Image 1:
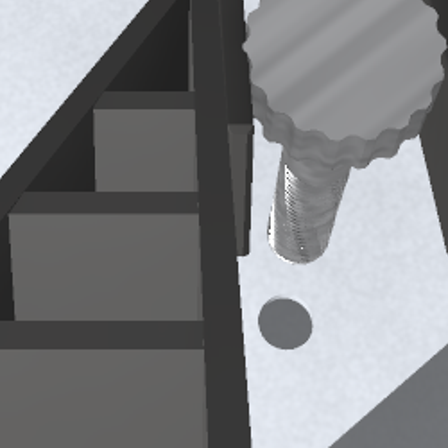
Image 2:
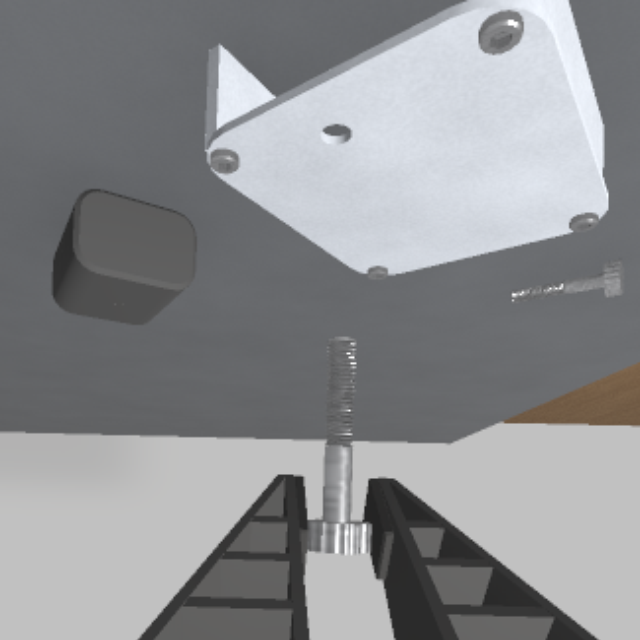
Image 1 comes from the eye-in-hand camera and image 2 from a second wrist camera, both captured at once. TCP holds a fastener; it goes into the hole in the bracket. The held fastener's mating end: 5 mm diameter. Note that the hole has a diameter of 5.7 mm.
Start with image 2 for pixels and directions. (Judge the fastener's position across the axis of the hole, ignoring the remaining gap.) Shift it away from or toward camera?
Away

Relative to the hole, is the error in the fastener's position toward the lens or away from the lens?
Toward the lens

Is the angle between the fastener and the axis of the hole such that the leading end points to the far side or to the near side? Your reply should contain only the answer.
near side

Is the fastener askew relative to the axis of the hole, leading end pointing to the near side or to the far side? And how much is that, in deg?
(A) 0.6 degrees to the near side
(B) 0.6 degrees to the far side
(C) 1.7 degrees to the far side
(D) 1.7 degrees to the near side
D

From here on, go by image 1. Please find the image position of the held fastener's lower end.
(297, 235)

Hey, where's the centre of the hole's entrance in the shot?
(285, 321)

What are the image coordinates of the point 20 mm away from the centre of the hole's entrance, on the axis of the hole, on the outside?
(301, 270)

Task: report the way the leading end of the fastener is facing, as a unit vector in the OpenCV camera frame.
[0.00, 0.46, 0.89]

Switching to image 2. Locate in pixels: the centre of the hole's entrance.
(336, 134)

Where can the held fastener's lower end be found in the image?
(342, 340)

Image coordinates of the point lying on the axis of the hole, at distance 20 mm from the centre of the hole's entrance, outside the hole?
(333, 243)

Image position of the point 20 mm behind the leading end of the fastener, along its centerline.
(338, 456)

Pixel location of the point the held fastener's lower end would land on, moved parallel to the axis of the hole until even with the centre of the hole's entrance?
(348, 128)

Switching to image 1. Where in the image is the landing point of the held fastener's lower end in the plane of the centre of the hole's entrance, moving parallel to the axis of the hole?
(268, 341)

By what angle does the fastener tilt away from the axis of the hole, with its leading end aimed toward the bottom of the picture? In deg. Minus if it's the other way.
1.7
